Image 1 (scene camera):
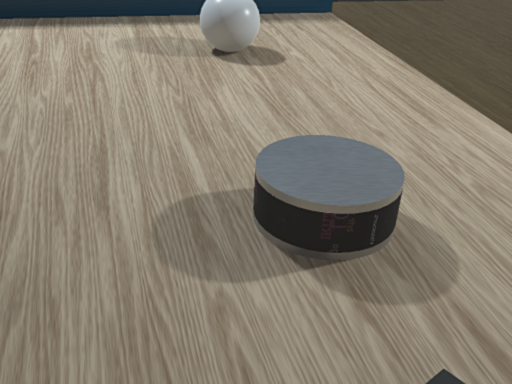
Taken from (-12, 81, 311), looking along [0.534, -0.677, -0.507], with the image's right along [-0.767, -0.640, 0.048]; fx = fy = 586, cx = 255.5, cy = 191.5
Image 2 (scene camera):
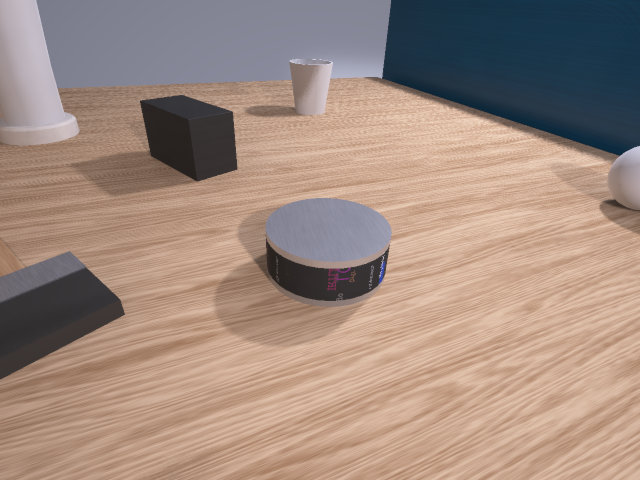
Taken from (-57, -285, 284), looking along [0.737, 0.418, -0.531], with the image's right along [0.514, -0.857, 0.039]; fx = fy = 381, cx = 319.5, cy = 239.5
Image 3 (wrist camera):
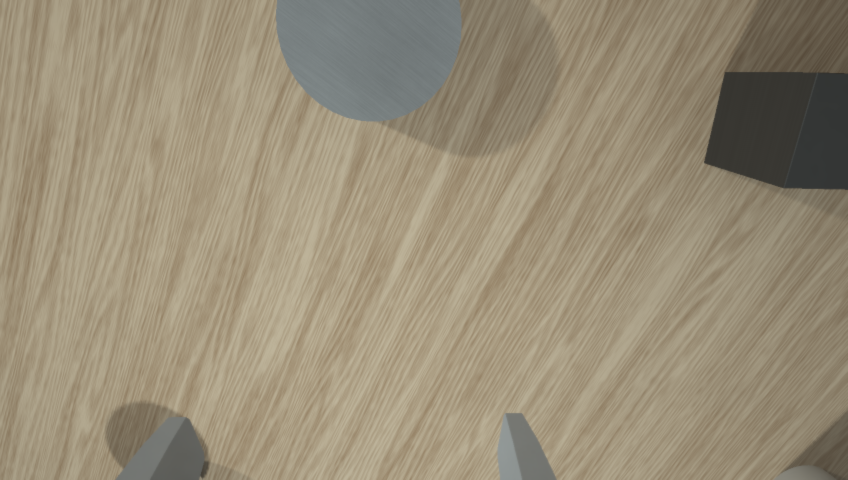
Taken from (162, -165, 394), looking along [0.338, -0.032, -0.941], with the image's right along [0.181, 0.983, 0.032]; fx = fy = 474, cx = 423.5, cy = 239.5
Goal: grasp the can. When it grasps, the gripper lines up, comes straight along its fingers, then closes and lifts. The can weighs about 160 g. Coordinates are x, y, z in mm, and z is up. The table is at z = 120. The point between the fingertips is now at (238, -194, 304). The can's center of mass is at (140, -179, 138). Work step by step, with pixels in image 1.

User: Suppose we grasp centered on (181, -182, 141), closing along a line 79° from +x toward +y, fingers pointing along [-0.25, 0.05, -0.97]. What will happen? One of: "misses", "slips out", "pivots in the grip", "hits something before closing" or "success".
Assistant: Open fingertips: (229, 178) and (316, 148)
Their height above the table: 21 mm
Way in: clear.
The fingers overlap it by 14 mm from their tips.
They meet a corner or a slope.
That's too steep for friction to hold.
Answer: slips out
